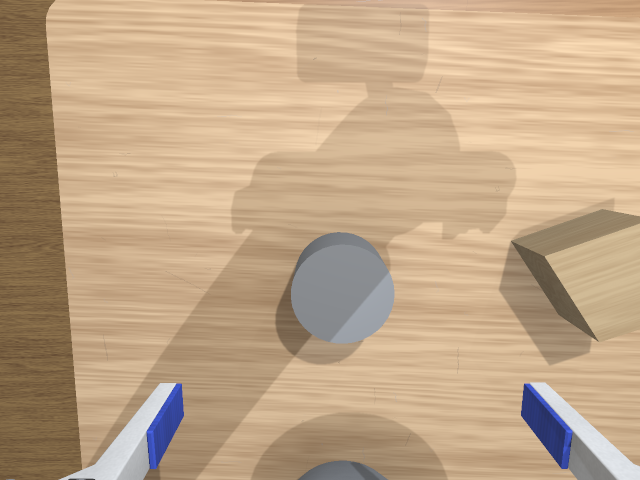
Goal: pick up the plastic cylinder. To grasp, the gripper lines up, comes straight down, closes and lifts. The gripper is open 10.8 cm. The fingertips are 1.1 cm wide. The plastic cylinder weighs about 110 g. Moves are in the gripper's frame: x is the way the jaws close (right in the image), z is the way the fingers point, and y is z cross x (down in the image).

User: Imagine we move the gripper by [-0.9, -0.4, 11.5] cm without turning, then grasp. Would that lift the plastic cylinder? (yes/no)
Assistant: no

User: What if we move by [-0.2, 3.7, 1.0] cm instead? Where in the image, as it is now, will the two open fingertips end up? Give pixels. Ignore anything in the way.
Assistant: [192, 475] and [492, 475]

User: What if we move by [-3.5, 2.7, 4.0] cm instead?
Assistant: [134, 404] and [389, 404]

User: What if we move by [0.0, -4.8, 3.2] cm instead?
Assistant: [201, 234] and [494, 233]

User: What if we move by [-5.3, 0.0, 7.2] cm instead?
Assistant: [120, 316] and [343, 315]

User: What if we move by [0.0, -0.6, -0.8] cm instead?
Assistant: [173, 396] and [536, 396]

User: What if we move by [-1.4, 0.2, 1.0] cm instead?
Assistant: [153, 388] and [467, 388]
